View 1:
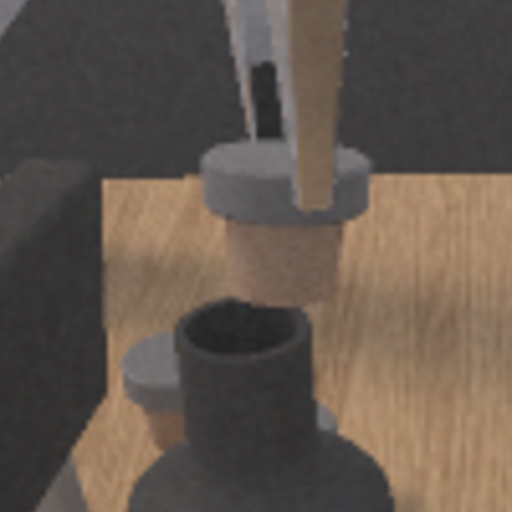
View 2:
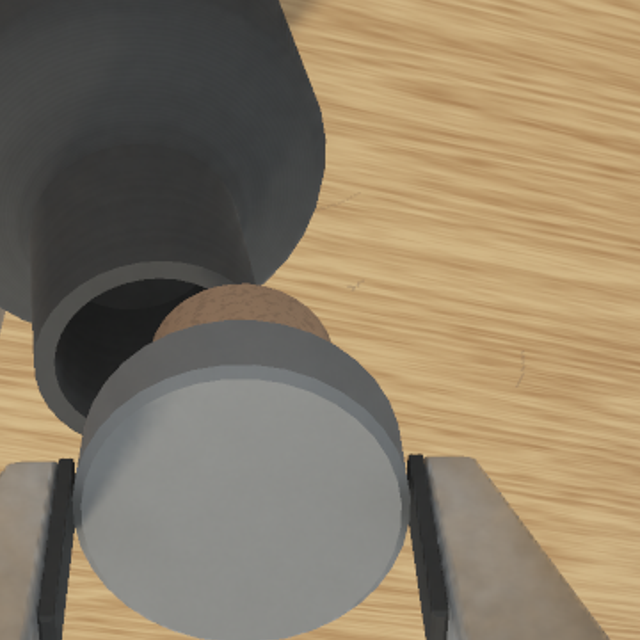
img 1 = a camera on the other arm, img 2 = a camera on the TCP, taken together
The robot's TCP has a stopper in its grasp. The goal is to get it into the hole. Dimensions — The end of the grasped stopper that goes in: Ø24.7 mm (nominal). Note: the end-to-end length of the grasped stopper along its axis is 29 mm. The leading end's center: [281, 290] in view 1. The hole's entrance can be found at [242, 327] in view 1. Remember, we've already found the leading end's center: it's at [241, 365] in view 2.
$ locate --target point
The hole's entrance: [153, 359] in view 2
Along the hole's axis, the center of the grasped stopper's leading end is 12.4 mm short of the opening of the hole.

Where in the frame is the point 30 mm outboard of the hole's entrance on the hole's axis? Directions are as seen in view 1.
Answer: [232, 200]

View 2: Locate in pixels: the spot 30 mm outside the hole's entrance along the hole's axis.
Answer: [177, 527]

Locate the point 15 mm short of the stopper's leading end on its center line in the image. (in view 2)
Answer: [241, 438]

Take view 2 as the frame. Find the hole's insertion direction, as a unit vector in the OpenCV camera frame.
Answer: [-0.14, -0.50, 0.86]

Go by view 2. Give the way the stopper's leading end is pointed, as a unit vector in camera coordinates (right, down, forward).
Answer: [0.01, -0.40, 0.92]

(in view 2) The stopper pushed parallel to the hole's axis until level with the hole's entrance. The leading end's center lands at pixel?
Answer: [228, 304]

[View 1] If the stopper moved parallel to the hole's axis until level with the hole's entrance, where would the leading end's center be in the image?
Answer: [285, 342]

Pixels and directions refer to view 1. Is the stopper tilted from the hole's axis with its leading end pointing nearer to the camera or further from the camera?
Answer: nearer

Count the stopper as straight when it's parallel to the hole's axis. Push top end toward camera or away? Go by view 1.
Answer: toward

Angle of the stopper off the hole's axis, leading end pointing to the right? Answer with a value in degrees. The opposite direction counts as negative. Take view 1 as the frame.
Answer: -6

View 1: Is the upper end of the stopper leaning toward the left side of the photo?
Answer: No

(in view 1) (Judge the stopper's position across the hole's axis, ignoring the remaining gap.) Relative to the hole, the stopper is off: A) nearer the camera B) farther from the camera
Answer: A

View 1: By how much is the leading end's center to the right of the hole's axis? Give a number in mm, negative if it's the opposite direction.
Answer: +9.1

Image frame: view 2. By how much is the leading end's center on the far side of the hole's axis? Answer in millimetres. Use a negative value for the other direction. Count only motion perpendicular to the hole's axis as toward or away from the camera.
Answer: -6.3

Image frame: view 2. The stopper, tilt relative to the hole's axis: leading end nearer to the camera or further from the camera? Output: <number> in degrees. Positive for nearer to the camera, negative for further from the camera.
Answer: -8

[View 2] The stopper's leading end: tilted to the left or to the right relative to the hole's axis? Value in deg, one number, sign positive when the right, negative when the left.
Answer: +7

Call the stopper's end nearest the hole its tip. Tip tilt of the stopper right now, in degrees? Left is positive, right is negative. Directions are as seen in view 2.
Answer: -7°
